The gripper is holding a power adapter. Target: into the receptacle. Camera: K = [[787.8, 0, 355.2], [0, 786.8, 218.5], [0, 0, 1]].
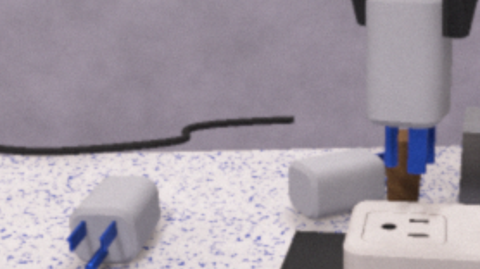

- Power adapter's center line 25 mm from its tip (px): (408, 96)
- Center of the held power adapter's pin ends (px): (407, 167)
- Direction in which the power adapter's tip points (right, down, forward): [0.00, 0.94, 0.34]
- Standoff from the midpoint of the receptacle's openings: 25 mm
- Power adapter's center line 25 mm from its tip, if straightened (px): (409, 97)

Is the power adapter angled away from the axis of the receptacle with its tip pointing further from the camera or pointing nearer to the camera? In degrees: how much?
Nearer, 4°

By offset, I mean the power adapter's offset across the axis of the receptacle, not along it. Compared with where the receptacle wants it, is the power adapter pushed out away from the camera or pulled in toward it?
Pulled in
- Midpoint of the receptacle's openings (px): (404, 227)
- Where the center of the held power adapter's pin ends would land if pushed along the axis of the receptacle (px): (404, 232)
